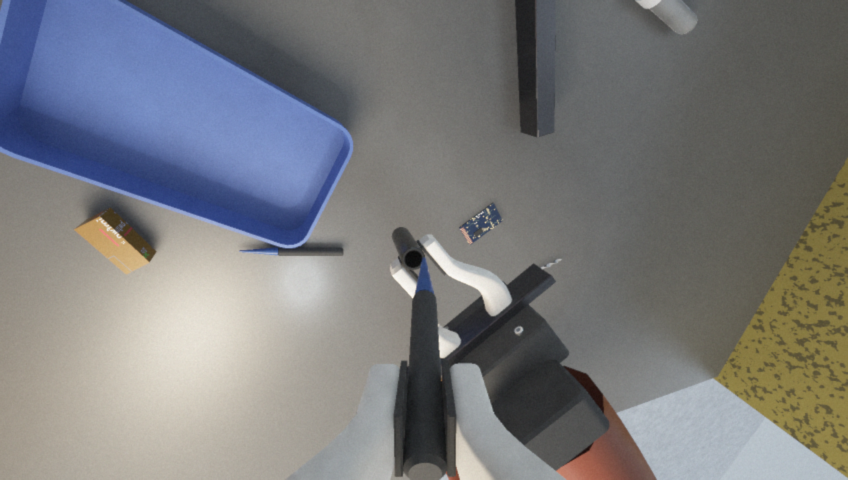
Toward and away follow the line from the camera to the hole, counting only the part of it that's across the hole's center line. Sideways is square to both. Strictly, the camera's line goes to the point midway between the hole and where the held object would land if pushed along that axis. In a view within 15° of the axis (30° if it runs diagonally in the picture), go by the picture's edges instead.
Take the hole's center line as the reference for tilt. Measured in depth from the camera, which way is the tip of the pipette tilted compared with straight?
Toward the camera
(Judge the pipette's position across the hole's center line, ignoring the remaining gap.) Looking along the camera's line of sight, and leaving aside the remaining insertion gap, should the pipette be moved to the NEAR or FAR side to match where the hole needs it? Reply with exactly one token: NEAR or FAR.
FAR
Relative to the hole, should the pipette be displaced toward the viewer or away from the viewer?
Away from the viewer
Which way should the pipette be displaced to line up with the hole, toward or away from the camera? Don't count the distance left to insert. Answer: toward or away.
away
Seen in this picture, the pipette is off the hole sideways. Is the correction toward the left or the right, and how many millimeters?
Toward the left, 4 mm
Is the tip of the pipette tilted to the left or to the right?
The tip is tilted to the right.
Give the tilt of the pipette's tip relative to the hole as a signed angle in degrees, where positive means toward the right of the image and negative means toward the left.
+13°
